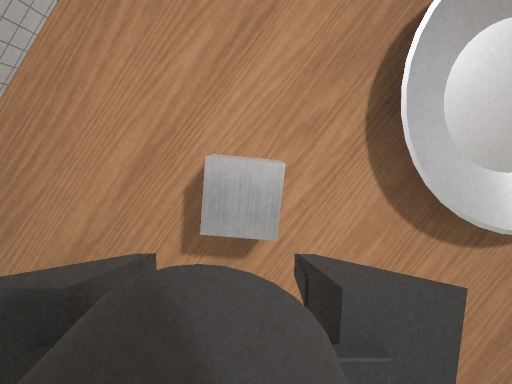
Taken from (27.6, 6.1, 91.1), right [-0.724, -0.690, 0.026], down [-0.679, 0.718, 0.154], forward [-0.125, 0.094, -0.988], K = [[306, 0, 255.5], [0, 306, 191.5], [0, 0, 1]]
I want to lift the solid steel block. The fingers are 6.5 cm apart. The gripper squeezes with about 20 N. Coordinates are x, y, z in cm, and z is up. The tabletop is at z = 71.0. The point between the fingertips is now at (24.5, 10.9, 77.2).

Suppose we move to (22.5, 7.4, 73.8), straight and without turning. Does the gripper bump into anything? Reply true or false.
true

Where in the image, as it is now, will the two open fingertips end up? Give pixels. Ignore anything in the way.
(240, 221) and (351, 222)

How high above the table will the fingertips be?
2.8 cm

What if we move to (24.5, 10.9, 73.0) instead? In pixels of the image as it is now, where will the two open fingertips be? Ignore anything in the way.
(177, 237) and (283, 237)

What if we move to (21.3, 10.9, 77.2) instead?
(206, 306) and (340, 306)

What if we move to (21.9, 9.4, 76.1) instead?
(221, 267) and (347, 268)
